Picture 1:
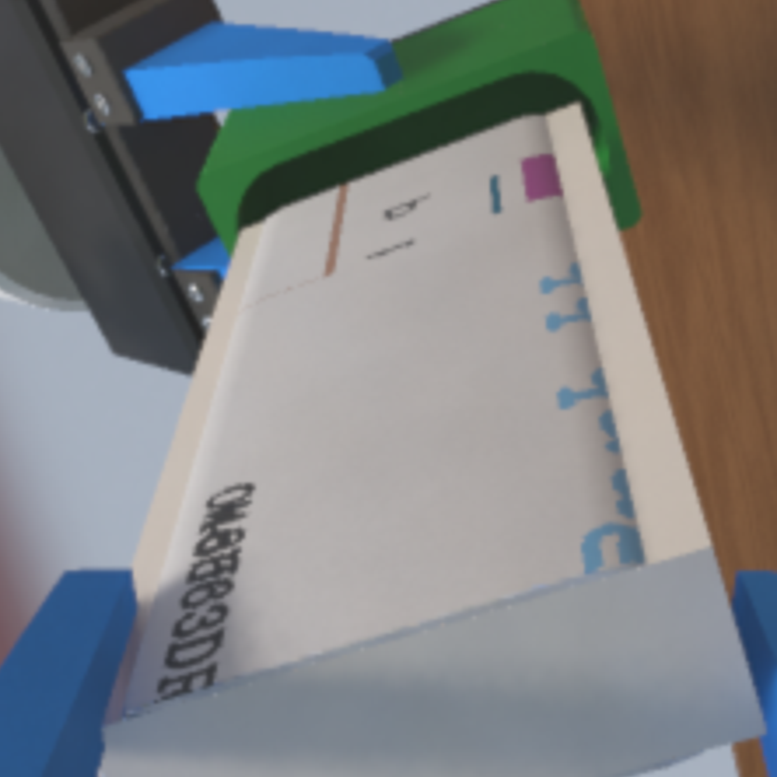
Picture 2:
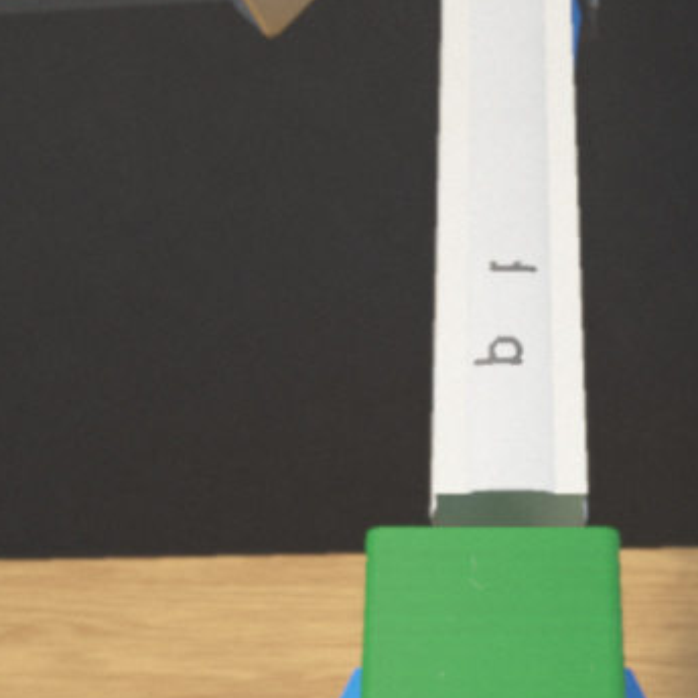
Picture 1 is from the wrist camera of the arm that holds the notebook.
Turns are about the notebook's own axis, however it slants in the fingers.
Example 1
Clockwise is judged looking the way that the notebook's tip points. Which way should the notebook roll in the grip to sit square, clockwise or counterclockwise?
Clockwise

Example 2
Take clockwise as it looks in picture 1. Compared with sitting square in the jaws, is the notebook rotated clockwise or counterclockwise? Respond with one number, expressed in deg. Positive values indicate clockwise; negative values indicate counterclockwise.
-21

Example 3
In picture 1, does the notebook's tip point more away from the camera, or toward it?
Away
